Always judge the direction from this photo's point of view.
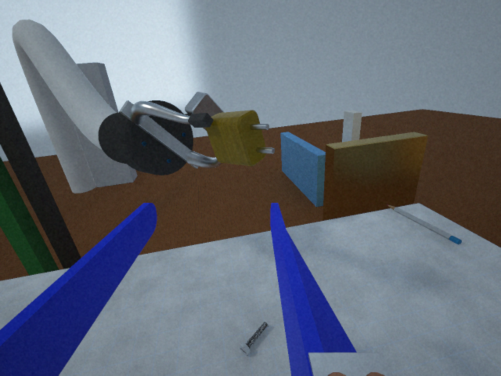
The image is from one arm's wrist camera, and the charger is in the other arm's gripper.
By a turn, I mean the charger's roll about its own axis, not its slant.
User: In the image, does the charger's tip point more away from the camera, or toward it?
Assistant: Toward

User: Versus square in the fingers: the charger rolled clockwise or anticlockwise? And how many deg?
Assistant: 31° clockwise
